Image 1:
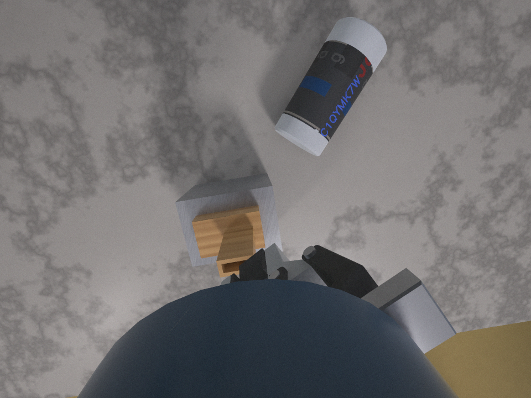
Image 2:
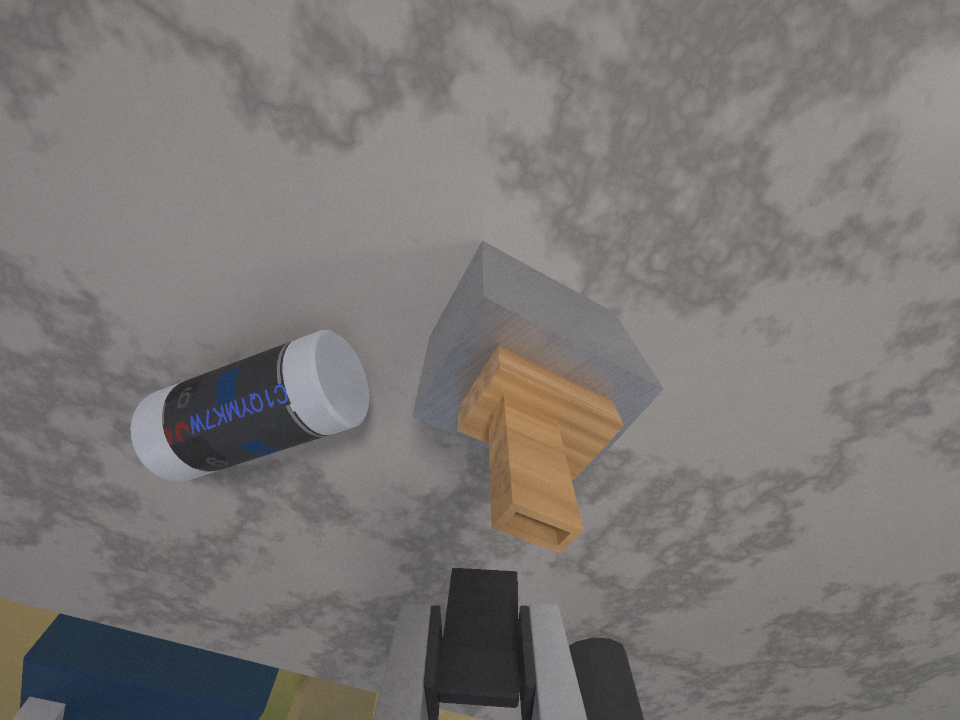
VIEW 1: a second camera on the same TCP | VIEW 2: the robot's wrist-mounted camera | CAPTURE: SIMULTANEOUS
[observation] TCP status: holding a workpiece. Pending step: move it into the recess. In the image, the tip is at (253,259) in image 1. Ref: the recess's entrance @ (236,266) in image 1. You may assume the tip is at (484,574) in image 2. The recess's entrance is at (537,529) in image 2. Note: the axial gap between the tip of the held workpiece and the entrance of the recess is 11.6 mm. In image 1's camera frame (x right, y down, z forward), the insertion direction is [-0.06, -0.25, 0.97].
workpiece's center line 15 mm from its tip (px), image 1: (255,274)
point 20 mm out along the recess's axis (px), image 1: (234,286)
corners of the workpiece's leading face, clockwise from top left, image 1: (240,265), (261,248), (266,253), (244,269)
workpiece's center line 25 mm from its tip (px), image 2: (478,688)
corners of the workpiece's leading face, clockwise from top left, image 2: (454,567), (514,571), (514,580), (455,577)
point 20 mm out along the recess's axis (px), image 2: (547,602)
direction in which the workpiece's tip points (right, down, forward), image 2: [0.06, -0.48, 0.88]
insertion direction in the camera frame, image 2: [0.00, -0.51, 0.86]
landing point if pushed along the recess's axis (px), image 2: (484,534)
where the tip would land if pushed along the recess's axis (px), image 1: (253,249)
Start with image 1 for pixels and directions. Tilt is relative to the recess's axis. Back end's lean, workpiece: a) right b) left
a
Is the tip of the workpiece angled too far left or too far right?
Too far left
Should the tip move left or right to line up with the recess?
left
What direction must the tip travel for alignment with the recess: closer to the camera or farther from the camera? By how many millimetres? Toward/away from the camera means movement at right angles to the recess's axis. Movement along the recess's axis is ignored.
farther, 11.2 mm
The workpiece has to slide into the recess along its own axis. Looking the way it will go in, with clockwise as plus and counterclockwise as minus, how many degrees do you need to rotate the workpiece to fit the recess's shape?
+28.7°
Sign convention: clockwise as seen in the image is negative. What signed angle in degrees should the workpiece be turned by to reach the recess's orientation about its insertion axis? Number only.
-28.7
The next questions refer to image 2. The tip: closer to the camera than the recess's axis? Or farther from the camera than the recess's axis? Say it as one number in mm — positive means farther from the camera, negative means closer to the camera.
0.9
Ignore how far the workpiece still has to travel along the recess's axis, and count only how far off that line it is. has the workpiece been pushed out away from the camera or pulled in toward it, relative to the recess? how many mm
pushed out away from the camera, 0.9 mm
